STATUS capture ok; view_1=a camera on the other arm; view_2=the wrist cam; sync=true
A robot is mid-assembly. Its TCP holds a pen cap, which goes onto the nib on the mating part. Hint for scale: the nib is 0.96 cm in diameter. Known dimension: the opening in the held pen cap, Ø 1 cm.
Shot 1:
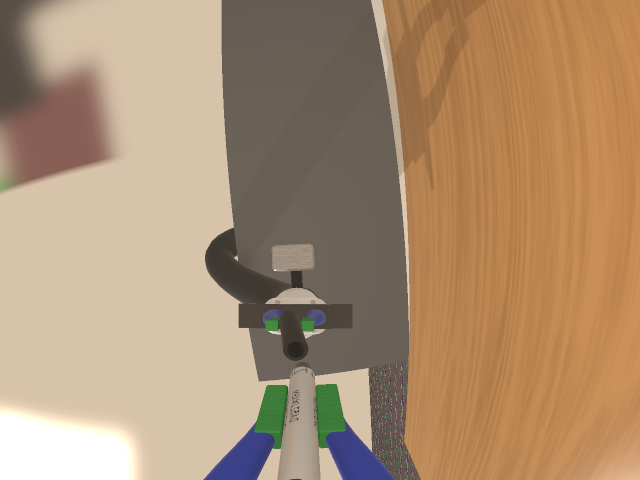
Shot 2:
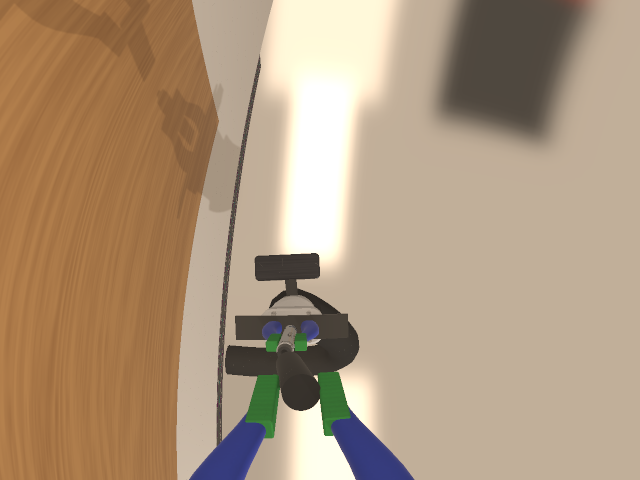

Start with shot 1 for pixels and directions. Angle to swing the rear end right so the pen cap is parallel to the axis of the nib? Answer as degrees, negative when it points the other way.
7.4
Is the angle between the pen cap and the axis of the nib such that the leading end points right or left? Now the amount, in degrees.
7.4° right
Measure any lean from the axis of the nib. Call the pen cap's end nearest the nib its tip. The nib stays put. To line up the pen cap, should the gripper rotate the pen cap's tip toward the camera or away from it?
Rotate the tip 2.7° toward the camera.
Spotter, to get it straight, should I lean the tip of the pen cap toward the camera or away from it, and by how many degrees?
Toward the camera, 2.7°
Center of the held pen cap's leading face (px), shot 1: (295, 349)
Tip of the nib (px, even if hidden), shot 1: (303, 366)
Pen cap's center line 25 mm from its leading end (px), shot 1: (292, 334)
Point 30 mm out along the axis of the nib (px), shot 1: (303, 346)
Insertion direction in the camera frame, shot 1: [0.04, 0.00, -1.00]
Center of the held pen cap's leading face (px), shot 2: (289, 364)
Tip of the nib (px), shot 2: (283, 355)
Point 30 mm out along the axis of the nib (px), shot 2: (280, 368)
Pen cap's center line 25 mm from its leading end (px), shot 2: (293, 374)
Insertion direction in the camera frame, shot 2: [-0.05, 0.13, 0.99]
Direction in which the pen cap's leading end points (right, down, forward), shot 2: [-0.17, 0.20, 0.97]
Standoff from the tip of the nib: 23.6 mm
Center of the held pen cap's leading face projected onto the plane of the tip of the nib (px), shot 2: (291, 354)
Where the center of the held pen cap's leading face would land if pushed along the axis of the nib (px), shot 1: (293, 365)
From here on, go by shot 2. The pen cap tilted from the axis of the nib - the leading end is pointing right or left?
Left
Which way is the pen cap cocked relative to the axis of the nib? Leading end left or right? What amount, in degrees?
6.9° left
